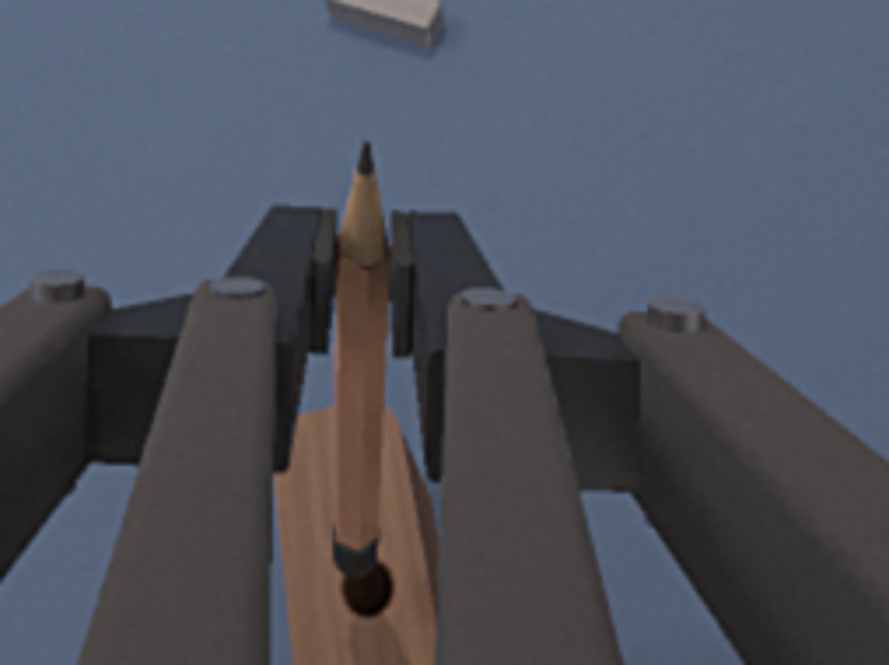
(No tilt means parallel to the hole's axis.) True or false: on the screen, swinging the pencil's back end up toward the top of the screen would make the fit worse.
True
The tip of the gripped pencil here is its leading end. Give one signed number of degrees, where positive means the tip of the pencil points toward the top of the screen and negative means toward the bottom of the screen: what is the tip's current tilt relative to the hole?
-13
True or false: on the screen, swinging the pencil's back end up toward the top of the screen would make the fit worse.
True
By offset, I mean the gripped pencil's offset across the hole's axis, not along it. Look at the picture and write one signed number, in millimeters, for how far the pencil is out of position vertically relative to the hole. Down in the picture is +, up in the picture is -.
-1.1 mm
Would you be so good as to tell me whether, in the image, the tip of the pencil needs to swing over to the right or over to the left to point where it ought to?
It needs to swing 12° over to the right.
